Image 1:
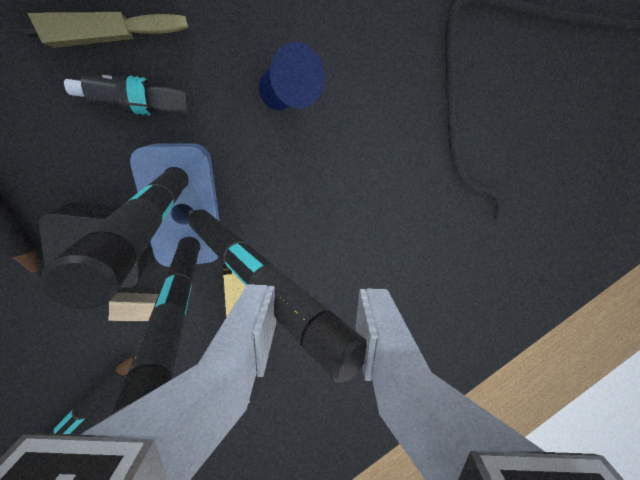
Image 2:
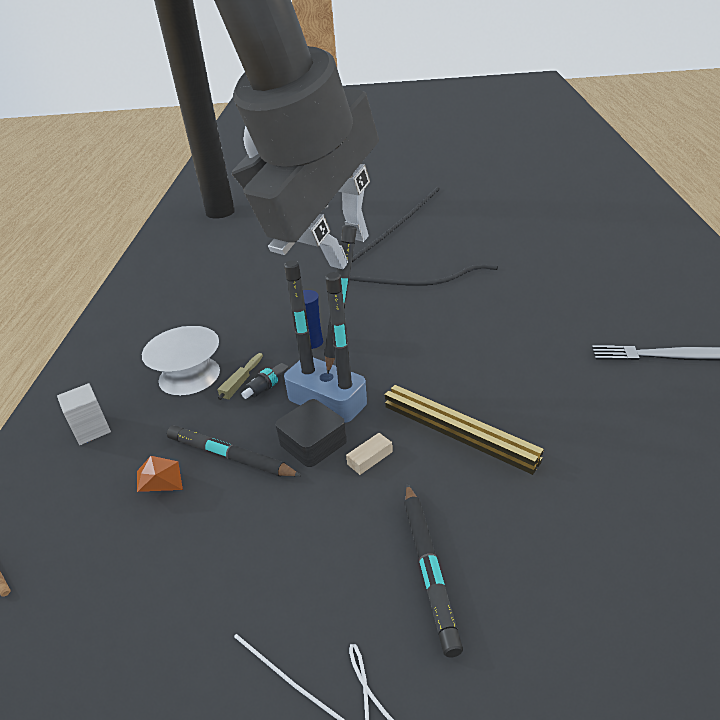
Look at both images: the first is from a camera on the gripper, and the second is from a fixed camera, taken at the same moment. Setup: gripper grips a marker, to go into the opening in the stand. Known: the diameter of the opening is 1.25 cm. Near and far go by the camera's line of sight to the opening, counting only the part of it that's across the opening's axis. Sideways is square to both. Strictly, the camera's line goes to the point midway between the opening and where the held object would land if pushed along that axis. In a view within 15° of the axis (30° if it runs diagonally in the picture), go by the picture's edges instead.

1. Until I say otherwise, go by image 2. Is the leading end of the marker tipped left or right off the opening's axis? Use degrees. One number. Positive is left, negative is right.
15
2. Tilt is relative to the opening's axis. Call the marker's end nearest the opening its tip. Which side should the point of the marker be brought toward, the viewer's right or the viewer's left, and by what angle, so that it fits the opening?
The viewer's right, 15°
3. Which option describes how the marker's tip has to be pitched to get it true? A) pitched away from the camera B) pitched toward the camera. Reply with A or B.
A
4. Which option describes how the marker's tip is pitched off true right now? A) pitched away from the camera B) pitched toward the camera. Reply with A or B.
B
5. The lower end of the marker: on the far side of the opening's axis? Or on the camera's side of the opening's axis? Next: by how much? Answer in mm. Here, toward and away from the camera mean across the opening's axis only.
Far side, 4.2 mm
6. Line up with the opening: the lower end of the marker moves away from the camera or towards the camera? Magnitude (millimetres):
Towards, 4.2 mm
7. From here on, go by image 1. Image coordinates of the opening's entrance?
[183, 214]
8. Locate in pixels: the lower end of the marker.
[190, 211]
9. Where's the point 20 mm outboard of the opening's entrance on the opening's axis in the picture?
[177, 226]
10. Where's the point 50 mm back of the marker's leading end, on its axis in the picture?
[223, 241]
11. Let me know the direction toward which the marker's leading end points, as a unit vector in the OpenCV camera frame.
[-0.63, -0.34, 0.70]
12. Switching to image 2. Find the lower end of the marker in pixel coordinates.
[327, 373]
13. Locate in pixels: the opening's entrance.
[326, 377]
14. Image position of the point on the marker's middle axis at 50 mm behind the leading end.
[336, 319]
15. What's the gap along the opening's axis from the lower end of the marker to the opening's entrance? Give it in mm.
0.3 mm
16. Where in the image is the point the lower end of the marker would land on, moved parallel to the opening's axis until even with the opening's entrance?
[327, 373]
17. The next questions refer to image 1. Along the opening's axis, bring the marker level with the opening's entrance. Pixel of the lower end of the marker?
[190, 211]
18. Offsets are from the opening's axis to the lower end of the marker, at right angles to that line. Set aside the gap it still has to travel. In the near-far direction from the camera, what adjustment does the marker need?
Move it farther from the camera.
